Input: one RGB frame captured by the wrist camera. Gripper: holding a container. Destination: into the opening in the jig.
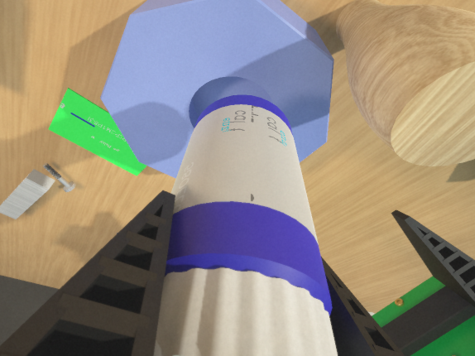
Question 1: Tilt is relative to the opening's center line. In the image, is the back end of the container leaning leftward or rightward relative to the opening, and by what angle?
Leftward, 2°
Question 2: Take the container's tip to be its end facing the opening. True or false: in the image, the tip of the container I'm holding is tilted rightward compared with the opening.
True
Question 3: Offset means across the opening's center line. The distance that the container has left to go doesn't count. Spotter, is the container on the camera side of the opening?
Yes
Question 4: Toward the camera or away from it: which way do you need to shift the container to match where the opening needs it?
Away
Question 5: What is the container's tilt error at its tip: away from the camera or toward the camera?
The tip is off by 6° away from the camera.
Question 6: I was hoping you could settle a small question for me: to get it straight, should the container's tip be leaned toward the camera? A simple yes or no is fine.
Yes
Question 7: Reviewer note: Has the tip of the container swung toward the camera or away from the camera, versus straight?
The tip has swung 6° away from the camera.
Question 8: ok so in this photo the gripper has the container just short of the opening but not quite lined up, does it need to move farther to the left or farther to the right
farther to the left
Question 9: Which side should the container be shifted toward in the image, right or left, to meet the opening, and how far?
Left, 5.8 mm
